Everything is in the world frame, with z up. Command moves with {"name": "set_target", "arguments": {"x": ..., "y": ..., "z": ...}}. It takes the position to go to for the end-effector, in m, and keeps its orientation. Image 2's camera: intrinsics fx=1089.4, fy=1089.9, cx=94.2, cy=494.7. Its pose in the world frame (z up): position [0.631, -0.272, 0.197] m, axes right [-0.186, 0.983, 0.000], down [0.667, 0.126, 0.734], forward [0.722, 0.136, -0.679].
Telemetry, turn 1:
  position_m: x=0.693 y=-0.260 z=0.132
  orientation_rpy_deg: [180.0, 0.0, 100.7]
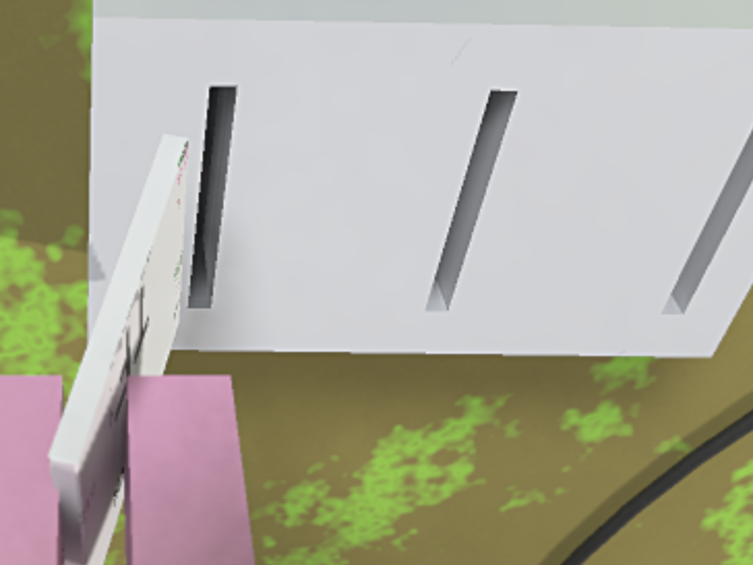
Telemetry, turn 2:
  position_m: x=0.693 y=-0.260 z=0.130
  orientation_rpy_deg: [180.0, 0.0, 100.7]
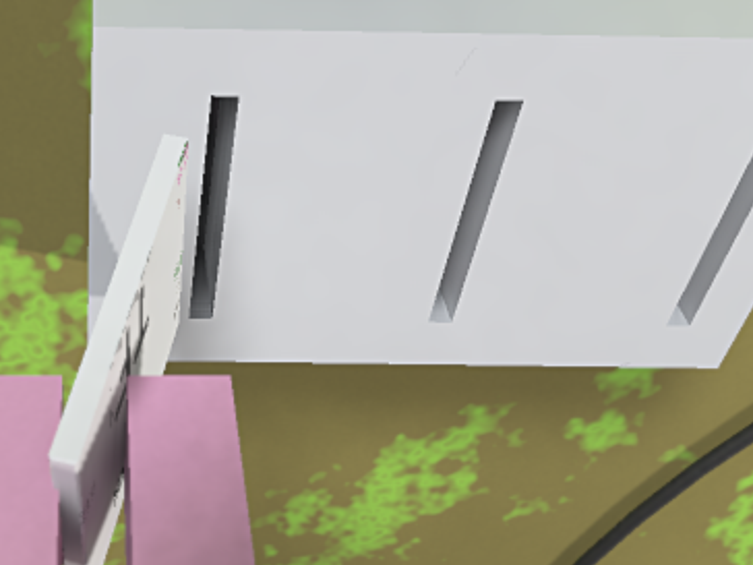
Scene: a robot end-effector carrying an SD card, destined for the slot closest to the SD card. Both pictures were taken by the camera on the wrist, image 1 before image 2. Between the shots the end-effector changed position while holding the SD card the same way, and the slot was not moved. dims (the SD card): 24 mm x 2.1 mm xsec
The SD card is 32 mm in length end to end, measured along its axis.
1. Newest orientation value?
[180.0, 0.0, 100.7]
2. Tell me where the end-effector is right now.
x=0.693 y=-0.260 z=0.130
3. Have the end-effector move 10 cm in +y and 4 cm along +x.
{"name": "set_target", "arguments": {"x": 0.733, "y": -0.160, "z": 0.130}}
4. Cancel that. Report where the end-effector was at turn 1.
x=0.693 y=-0.260 z=0.132
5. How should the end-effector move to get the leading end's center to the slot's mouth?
{"name": "set_target", "arguments": {"x": 0.694, "y": -0.256, "z": 0.125}}
